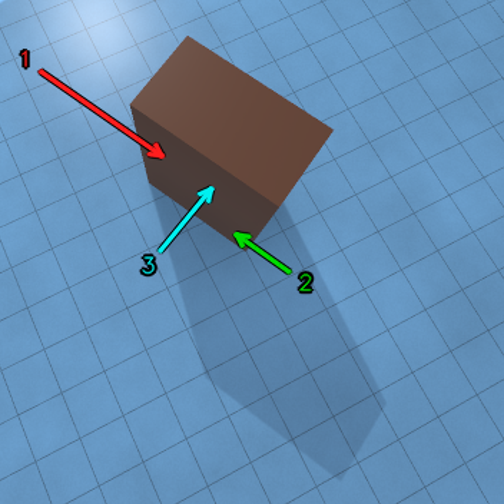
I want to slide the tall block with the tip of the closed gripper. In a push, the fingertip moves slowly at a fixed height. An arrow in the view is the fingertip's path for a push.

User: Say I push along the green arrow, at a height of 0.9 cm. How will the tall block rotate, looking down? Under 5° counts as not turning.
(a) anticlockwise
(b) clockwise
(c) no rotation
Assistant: b
